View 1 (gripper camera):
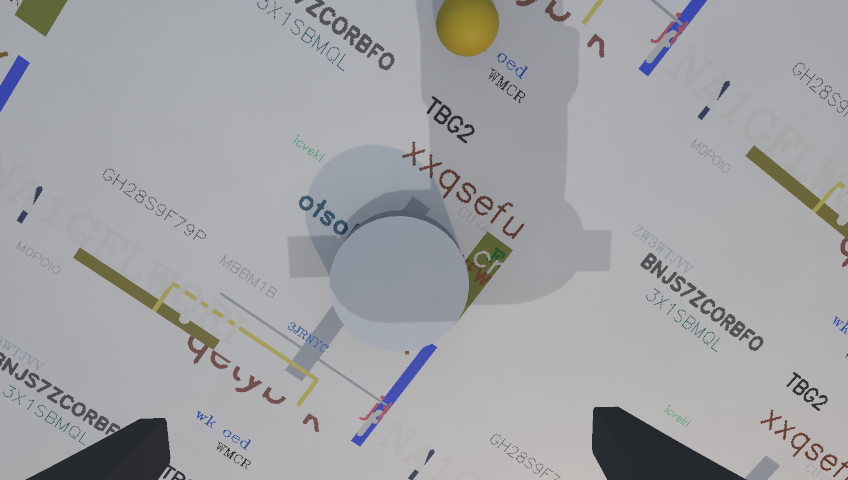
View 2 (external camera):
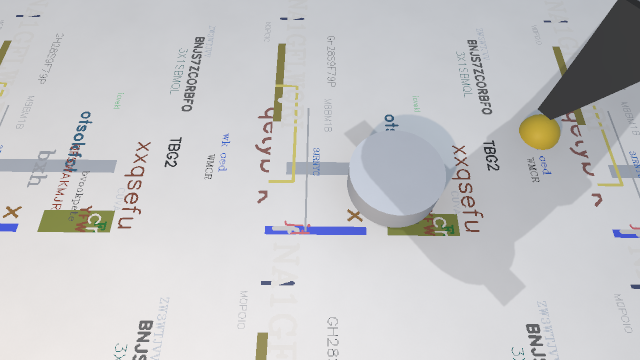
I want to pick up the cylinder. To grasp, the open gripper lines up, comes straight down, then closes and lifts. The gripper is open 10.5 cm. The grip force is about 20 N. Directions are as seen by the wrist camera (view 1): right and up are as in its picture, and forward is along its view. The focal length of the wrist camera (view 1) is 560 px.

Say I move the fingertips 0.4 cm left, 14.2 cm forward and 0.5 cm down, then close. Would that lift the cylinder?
No

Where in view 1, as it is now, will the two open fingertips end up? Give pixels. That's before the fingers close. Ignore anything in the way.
(290, 348) and (499, 343)
